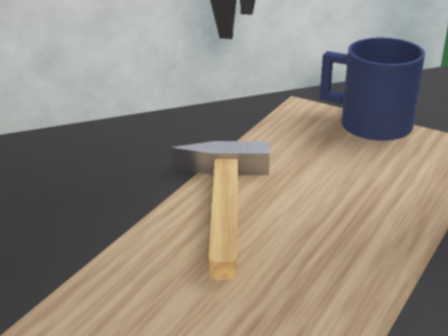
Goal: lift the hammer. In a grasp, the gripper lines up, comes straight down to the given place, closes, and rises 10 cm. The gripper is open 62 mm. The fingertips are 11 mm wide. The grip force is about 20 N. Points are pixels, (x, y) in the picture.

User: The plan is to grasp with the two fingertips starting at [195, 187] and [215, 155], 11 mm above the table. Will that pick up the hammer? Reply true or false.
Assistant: false
